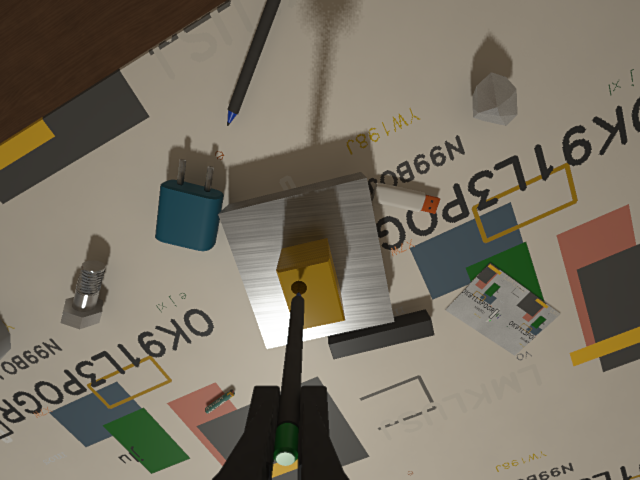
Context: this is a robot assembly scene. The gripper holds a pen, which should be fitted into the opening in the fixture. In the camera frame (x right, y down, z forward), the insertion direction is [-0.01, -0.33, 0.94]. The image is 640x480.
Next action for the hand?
It's lined up and straight, so slide it straight in.
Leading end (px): (298, 292)
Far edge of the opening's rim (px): (298, 294)
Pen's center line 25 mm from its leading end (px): (296, 317)
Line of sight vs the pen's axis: 30 degrees
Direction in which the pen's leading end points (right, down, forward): [-0.01, -0.33, 0.94]
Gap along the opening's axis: 5 mm
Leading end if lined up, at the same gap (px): (298, 292)
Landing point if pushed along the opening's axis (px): (299, 287)
